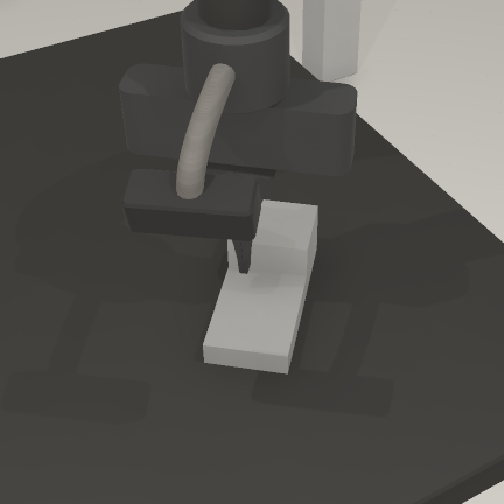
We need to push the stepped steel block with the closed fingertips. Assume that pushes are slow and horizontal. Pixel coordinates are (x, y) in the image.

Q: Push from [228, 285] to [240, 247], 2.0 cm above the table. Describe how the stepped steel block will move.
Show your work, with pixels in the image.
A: In the image, it goes mostly up.
The center of mass is at [267, 272].
The push's line passes left of the center of mass.
Pushing up, left of the center of mass, turns it clockwise.
Answer: It slides, and turns clockwise by about 20° (seen from above).
